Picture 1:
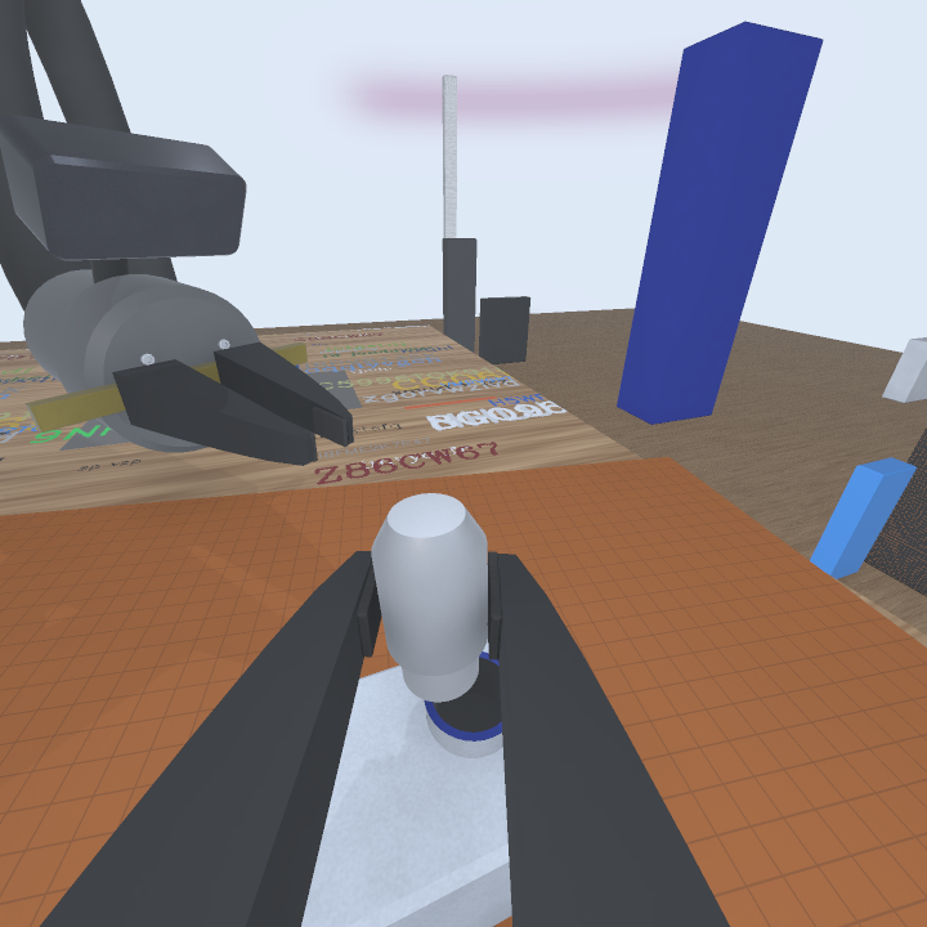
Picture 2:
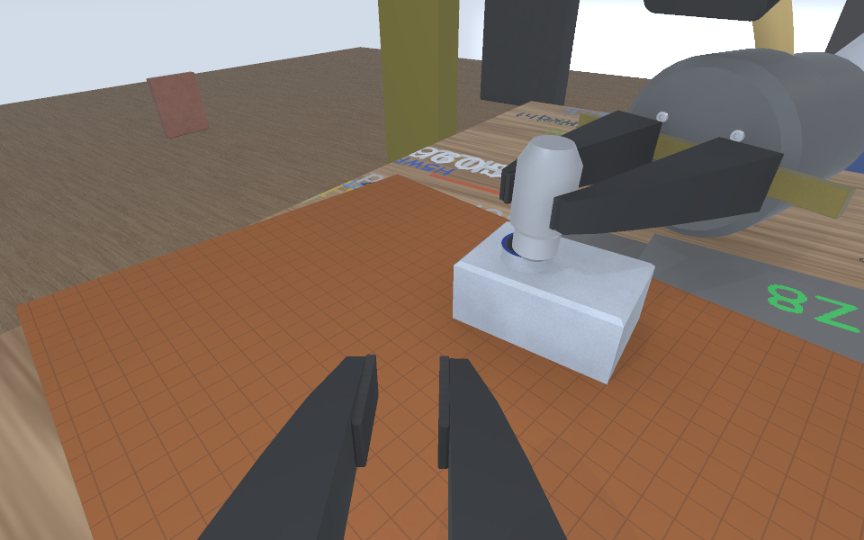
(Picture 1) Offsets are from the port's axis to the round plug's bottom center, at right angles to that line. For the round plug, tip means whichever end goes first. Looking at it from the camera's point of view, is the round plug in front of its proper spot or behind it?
behind
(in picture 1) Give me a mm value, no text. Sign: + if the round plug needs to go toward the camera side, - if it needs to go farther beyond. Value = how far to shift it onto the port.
3.9
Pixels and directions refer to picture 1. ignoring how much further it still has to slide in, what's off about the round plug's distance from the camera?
it's too far
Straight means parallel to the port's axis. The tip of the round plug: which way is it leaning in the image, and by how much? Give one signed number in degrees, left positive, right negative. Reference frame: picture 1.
-3°
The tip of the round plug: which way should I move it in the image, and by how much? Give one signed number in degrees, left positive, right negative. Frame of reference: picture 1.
3°
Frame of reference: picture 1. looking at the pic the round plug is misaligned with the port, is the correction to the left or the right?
to the right
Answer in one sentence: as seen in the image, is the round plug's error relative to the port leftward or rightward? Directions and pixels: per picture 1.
Its error is leftward.
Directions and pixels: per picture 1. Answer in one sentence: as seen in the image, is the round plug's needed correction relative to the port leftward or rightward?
Its needed correction is rightward.
